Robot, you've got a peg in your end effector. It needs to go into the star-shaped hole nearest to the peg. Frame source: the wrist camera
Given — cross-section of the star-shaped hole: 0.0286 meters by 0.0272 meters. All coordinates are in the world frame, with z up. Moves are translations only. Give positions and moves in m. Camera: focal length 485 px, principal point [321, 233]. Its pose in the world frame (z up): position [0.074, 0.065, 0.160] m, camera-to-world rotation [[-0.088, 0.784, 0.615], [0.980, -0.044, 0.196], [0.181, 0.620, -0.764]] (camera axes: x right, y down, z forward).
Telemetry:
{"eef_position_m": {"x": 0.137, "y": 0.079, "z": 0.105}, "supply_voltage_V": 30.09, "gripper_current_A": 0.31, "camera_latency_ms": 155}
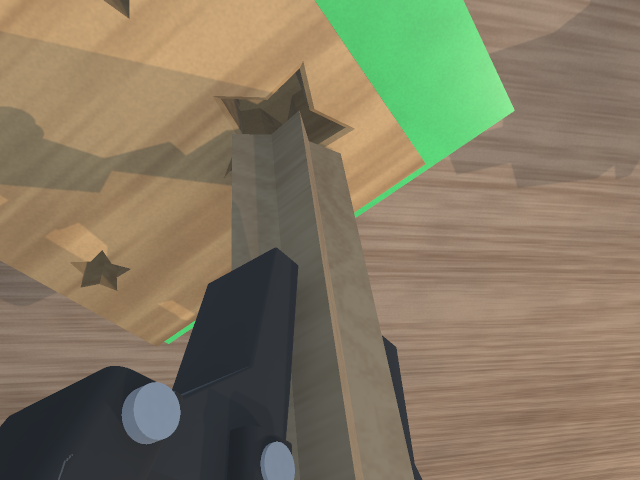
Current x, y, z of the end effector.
{"x": 0.137, "y": 0.079, "z": 0.105}

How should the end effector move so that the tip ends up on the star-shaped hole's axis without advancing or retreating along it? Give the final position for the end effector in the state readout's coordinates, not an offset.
{"x": 0.132, "y": 0.078, "z": 0.105}

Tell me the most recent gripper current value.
0.31 A
